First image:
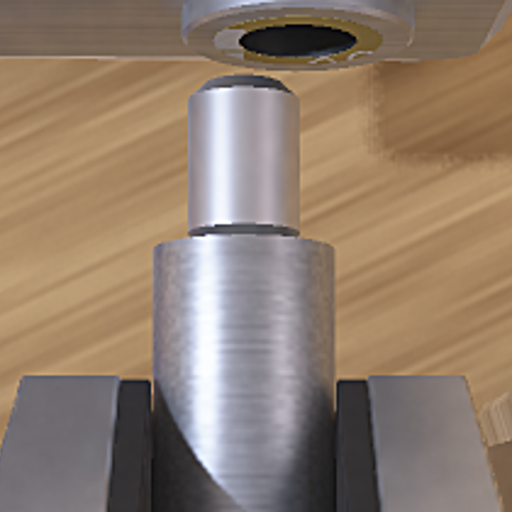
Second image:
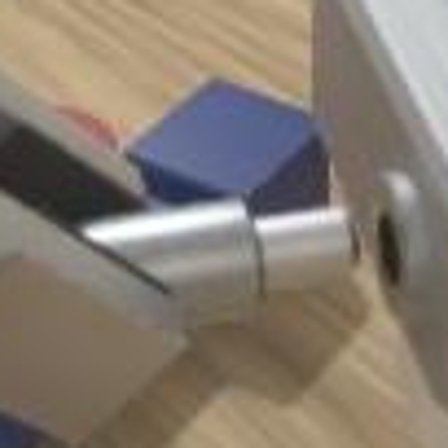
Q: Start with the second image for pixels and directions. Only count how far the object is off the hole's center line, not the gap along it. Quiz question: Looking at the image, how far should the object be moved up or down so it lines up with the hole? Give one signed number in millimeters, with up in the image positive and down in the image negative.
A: -1.8 mm
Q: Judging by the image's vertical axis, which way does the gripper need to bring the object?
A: Down
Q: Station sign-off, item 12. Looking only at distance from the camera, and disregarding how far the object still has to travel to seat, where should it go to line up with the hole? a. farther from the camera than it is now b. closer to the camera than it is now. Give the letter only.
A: b
